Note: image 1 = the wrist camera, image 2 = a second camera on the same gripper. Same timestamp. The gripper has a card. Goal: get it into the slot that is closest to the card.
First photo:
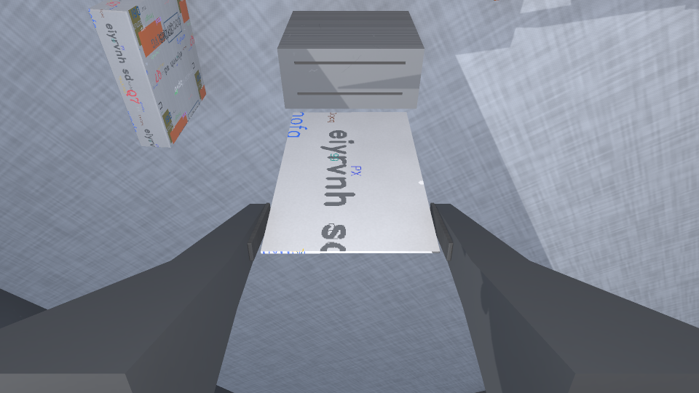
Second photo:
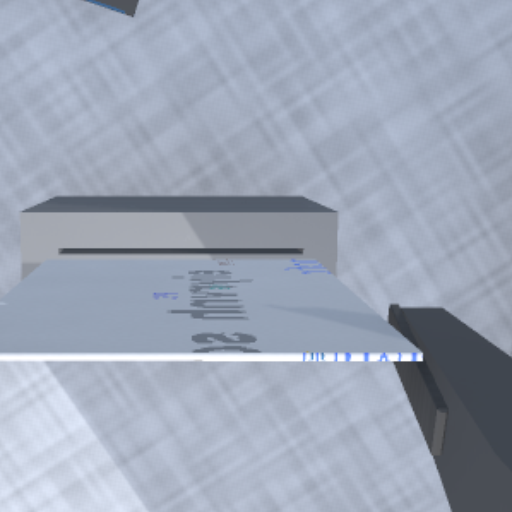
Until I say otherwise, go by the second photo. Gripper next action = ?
It's lined up and straight, so push it straight in.
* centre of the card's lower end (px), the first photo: (349, 112)
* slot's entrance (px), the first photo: (349, 93)
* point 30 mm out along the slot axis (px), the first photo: (349, 123)
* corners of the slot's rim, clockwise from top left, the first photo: (299, 92), (400, 92), (400, 94), (299, 94)
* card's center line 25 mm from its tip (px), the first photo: (350, 141)
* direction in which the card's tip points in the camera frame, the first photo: [0.00, -0.67, 0.74]
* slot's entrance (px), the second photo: (181, 251)
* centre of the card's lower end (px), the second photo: (181, 261)
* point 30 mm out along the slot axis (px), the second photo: (181, 268)
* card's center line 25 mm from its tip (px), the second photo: (180, 279)
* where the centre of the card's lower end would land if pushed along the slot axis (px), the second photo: (181, 250)
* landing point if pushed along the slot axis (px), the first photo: (349, 93)
